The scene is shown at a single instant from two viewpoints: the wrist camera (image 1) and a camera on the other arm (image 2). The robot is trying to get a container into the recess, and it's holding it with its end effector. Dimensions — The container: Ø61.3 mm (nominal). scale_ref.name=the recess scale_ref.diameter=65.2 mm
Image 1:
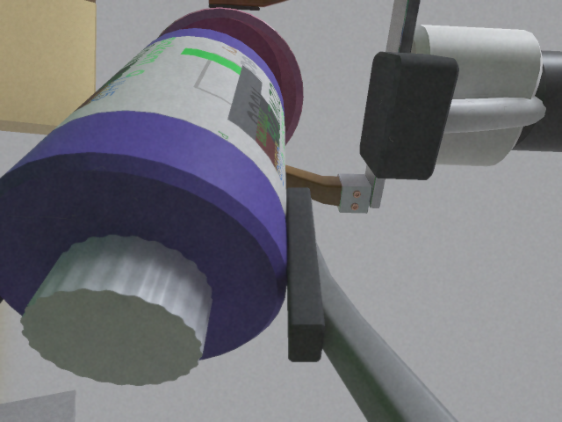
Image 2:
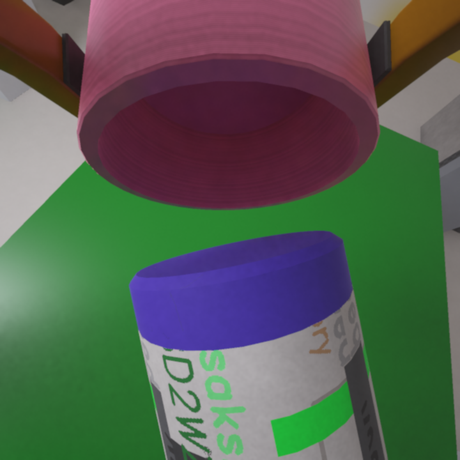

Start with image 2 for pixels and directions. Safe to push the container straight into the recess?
No. Swing the container's back end 10° left and 10° towards the camera, pivoting on its leading end. Move the container 8 mm towards the camera. Then push it straight in.
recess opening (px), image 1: [225, 99]
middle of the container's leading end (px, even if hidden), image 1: [207, 111]
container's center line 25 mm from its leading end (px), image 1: [195, 141]
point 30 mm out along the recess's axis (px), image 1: [230, 116]
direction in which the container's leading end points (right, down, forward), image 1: [0.00, -0.62, 0.78]
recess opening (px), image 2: [229, 178]
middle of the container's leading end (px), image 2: [233, 249]
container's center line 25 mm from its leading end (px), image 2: [249, 326]
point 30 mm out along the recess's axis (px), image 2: [231, 283]
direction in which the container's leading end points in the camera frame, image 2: [-0.21, -0.98, -0.01]
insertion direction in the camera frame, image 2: [-0.02, -0.99, 0.17]
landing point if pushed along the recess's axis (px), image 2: [231, 188]
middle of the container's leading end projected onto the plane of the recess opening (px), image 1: [206, 101]
